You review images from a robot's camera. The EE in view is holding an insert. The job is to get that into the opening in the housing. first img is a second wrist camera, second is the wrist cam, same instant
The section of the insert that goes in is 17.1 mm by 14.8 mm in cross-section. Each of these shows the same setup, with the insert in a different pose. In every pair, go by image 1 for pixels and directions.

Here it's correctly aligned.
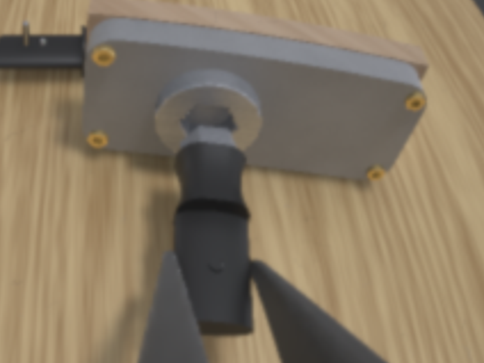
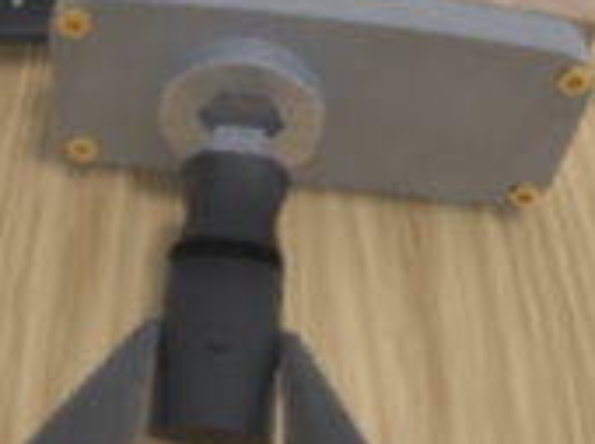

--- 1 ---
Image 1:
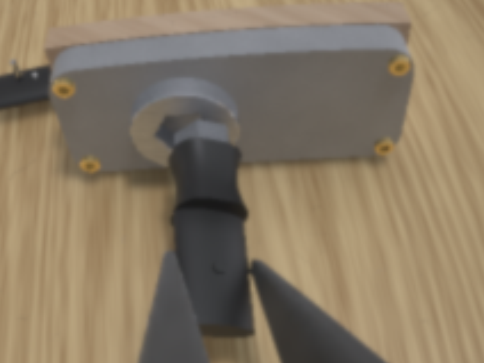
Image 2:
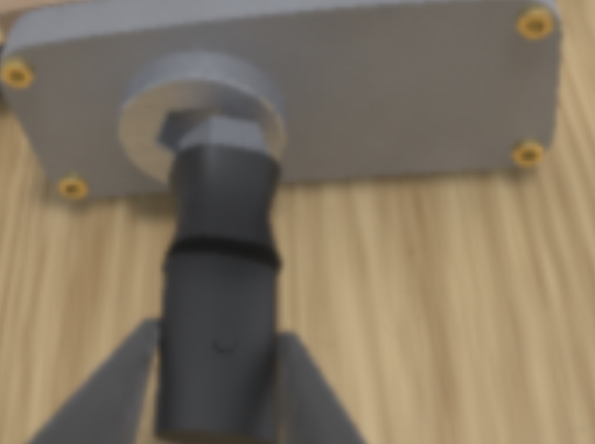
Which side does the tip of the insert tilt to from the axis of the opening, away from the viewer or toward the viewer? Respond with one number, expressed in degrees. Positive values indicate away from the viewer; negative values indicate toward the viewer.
-2
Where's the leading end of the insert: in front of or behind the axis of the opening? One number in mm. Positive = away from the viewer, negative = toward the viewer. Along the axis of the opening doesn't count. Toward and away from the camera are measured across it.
-1.5
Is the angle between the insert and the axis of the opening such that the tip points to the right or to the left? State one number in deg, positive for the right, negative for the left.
-2
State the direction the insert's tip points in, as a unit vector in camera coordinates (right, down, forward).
[0.02, -0.86, 0.51]

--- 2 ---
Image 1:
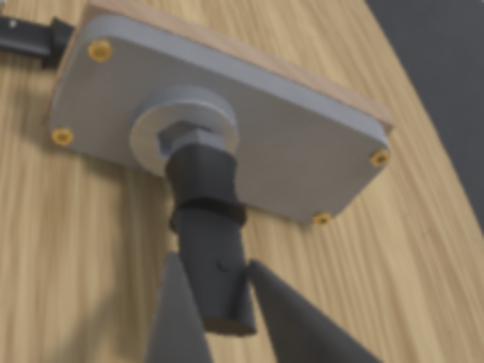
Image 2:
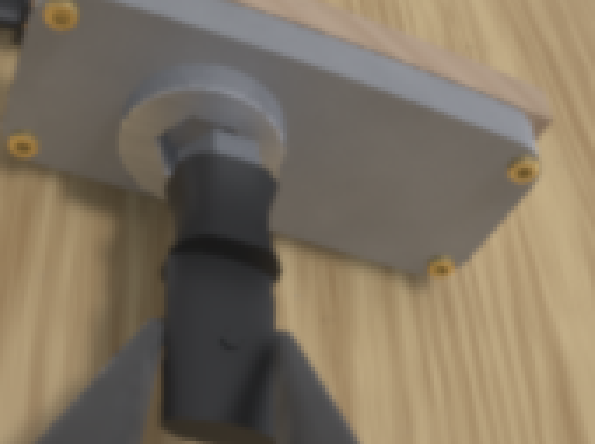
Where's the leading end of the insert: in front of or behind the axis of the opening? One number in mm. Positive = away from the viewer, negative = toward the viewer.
0.9
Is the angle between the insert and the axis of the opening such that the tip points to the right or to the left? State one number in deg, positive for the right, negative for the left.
-3
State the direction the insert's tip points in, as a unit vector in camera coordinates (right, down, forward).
[-0.02, -0.80, 0.60]
